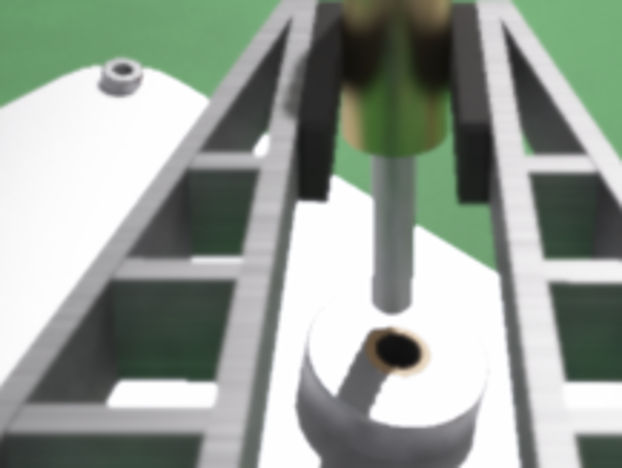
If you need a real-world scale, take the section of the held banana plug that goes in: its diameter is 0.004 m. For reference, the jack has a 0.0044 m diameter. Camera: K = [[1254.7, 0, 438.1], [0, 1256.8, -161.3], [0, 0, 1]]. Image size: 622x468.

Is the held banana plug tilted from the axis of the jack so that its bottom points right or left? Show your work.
Bottom at (392, 306)
20 mm back along its center line: (395, 108)
If it were straight, that would be at (437, 125)
The difference has a component of 45.5 px left
At about 11.73 px/mm, that's 45.5 / 11.73 = 3.9 mm
Its upper end leans asin(3.9 / 20) = 11° that way, so its bottom points right
So: Right
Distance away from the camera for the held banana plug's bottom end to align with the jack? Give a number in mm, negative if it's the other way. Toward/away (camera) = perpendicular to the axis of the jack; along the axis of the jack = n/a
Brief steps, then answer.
Bottom at (392, 306), jack at (398, 351)
Gap along the axis ≈ 1.9 mm
Pushed straight in, it lands at (388, 322)
Its miss has a component of 24.3 px away from the camera
Scale that way ≈ 8.19 px/mm
Offset = 24.3 / 8.19 = 3.0 mm
So: -3.0
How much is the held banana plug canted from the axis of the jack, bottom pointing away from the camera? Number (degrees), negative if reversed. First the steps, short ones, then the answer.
If it were straight, the held banana plug would be seen about 48° from end-on
It's seen about 53° from end-on
Its upper end leans 53 - 48 = 5° away from the camera, so its bottom points toward the camera
So: -5
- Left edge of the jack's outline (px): (375, 344)
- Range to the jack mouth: 12.0 cm
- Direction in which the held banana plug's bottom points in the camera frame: [-0.02, 0.96, 0.29]
